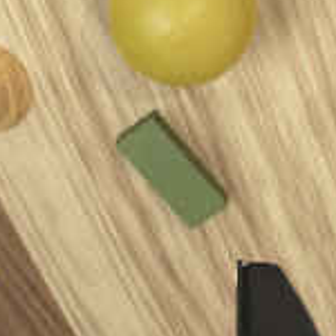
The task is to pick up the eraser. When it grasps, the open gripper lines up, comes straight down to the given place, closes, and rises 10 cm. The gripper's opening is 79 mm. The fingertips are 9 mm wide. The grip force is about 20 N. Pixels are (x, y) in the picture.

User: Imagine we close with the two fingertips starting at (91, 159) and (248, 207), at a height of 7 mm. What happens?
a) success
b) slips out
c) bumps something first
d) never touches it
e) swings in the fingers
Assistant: a
